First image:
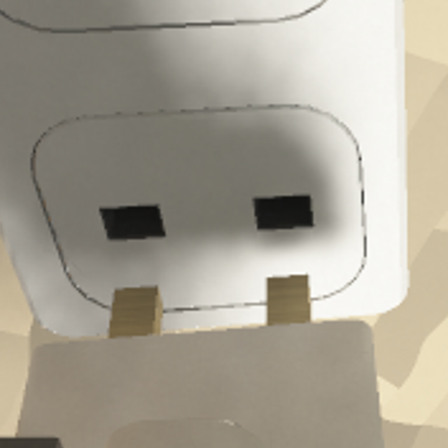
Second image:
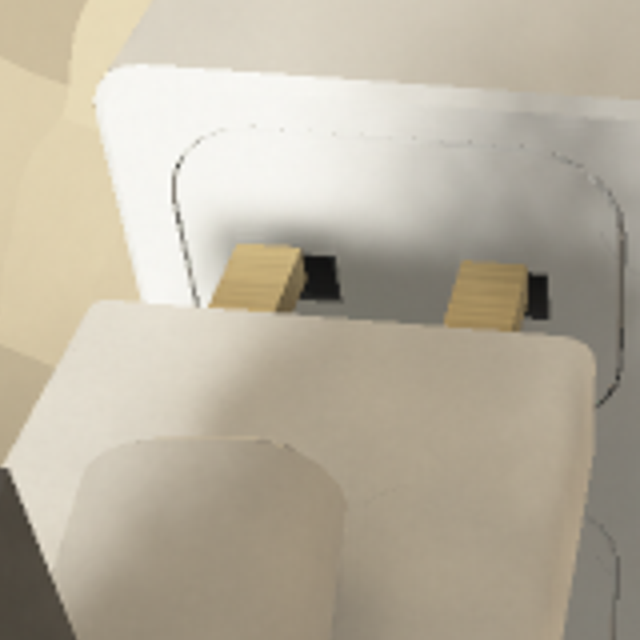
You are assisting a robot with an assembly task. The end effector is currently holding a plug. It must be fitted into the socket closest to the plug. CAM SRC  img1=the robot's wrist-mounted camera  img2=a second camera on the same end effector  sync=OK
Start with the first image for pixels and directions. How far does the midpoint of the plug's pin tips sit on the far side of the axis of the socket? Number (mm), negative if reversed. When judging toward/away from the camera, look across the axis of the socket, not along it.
8

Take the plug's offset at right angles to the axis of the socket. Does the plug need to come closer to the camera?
Yes.
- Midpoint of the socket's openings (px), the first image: (209, 217)
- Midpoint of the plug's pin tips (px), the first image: (214, 289)
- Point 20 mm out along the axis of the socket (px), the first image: (204, 311)
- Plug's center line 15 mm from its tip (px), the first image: (211, 362)
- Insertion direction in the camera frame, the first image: [-0.12, -0.73, 0.67]
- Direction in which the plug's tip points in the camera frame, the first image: [-0.12, -0.73, 0.67]
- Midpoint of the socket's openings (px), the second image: (402, 285)
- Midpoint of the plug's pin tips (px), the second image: (384, 267)
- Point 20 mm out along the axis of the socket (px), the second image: (358, 420)
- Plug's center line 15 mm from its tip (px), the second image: (347, 371)
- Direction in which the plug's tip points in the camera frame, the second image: [0.12, -0.67, 0.73]
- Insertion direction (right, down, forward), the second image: [0.12, -0.67, 0.73]
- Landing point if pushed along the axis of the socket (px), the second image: (398, 224)
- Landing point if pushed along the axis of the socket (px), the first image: (215, 258)
